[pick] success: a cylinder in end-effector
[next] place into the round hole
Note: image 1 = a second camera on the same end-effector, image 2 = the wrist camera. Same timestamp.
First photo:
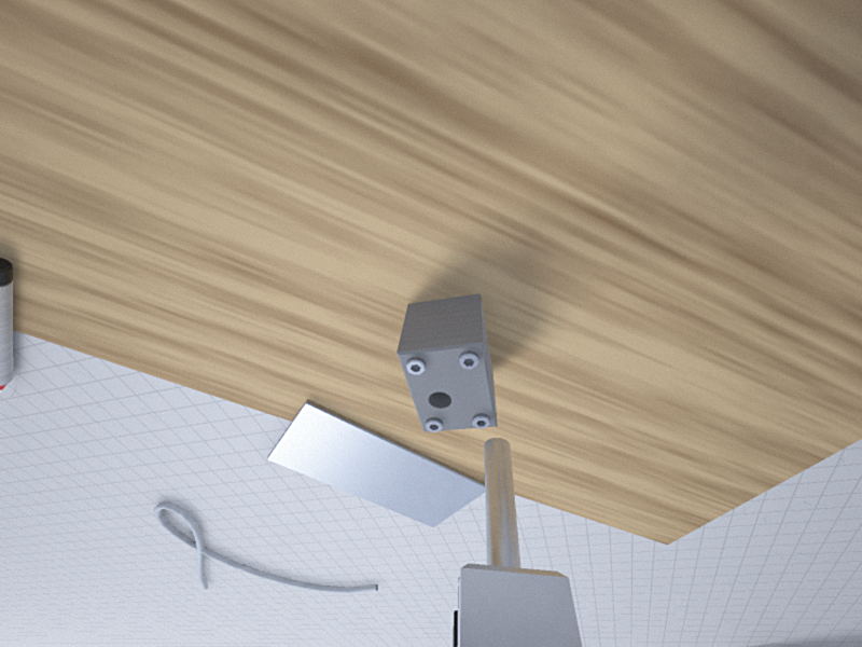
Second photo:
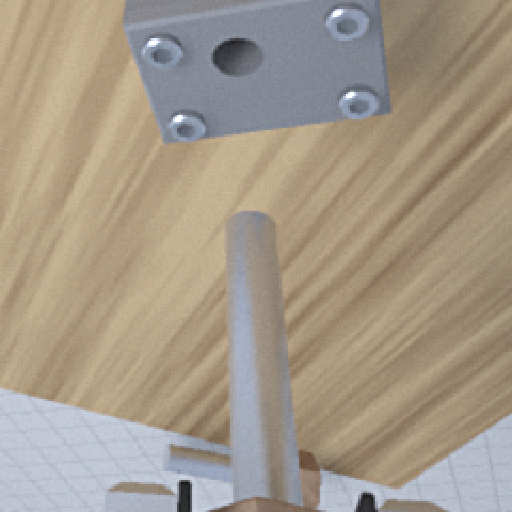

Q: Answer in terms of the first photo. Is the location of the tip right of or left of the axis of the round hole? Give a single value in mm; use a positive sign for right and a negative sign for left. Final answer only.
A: +19
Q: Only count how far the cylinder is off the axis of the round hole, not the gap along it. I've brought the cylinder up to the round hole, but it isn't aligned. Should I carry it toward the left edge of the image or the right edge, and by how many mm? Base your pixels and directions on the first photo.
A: The left edge, 19 mm
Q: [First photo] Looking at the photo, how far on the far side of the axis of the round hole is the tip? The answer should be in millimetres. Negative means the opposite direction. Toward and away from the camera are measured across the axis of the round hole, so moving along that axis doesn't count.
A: -1
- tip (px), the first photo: [497, 445]
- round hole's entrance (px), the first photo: [440, 400]
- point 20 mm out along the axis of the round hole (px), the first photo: [436, 447]
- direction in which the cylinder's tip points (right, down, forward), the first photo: [0.09, -0.58, 0.81]
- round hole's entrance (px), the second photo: [237, 57]
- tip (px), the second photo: [250, 227]
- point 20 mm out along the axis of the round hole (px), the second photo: [243, 149]
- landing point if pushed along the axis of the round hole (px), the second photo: [244, 137]
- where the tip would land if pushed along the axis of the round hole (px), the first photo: [493, 400]
